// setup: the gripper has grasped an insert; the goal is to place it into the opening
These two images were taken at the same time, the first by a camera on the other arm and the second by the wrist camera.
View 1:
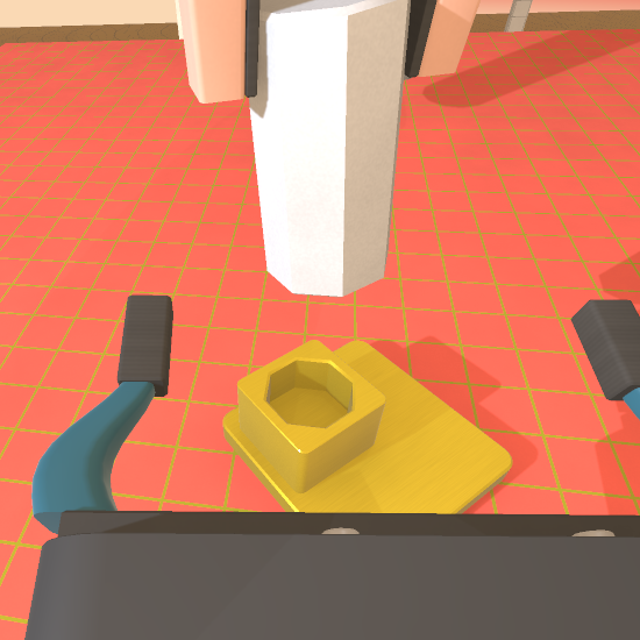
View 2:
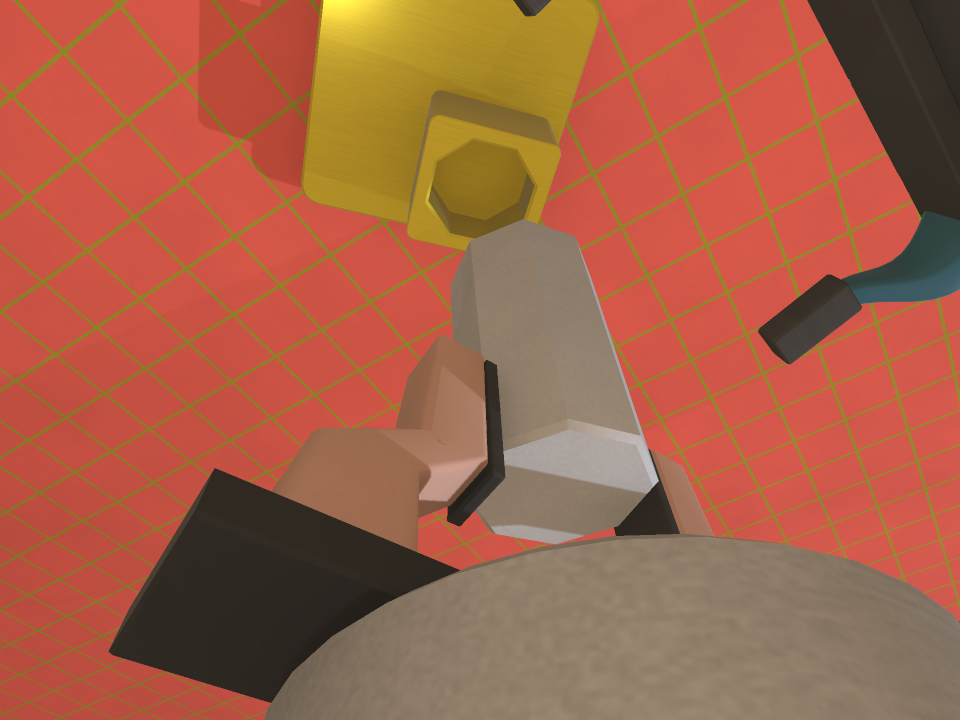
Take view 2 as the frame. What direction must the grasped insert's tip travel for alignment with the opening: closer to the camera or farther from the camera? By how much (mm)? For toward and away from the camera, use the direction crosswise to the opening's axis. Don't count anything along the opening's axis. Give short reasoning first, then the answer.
View 2: tip at (520, 279), opening at (481, 194)
View 1: tip at (327, 263), opening at (309, 390)
Let g be the gap along the axis, d the offset away from view 2's camera, and s the offset to the right in view 2
s ≈ 8.0 mm
In view 2 it looks 21.5 mm out along the axis: 0.38 g + 0.92 d - 0.04 s = 21.5
In view 1 it looks 37.4 mm out along the axis: 0.64 g + 0.29 d - 0.71 s = 37.4
Solving: g = 69.6 mm, d = -5.0 mm
Answer: 5.0 mm farther
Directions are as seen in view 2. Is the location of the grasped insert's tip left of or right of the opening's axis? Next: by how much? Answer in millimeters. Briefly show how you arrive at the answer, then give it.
Tip at (520, 279), opening at (481, 194)
Gap along the axis ≈ 69.1 mm
Pushed straight in, it lands at (503, 177)
Its miss has a component of 23.7 px right
Scale that way ≈ 2.96 px/mm
Offset = 23.7 / 2.96 = 8.0 mm
Answer: 8.0 mm right
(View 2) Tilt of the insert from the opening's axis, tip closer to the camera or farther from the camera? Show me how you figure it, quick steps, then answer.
Tip at (520, 279)
50 mm back along its center line: (549, 426)
If it were straight, that would be at (543, 409)
The difference has a component of 19.0 px farther from the camera
At about 3.88 px/mm, that's 19.0 / 3.88 = 4.9 mm
Its back end leans asin(4.9 / 50) = 6° that way, so its tip points closer to the camera
Answer: closer
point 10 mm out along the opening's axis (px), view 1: (311, 374)
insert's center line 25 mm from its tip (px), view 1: (326, 182)
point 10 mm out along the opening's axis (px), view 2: (482, 206)
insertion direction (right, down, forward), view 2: [-0.04, -0.59, 0.81]
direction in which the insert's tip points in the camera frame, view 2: [-0.07, -0.66, 0.74]
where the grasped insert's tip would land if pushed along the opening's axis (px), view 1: (311, 408)
